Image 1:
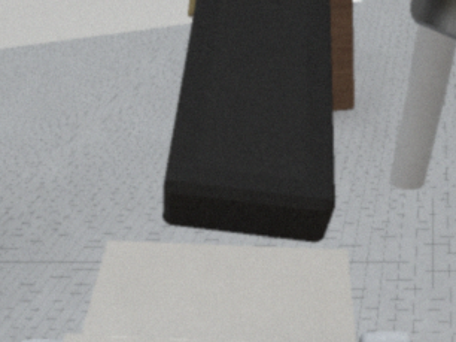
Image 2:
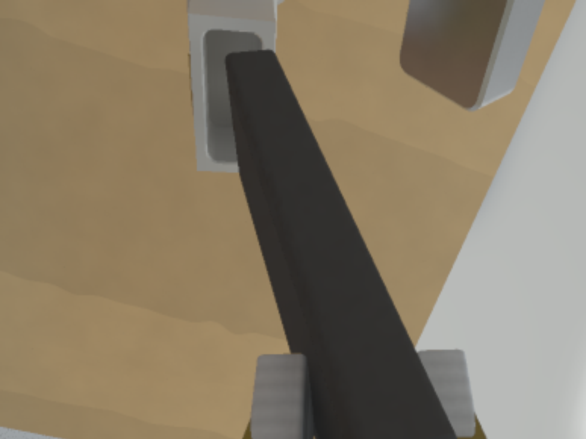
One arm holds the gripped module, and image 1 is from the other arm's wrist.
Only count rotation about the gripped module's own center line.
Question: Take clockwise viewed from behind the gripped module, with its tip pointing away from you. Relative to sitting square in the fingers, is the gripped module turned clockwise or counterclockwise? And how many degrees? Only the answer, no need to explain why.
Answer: Clockwise, 3 deg
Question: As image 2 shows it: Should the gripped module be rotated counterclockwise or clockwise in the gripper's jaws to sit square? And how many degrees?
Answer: Counterclockwise, 3 deg
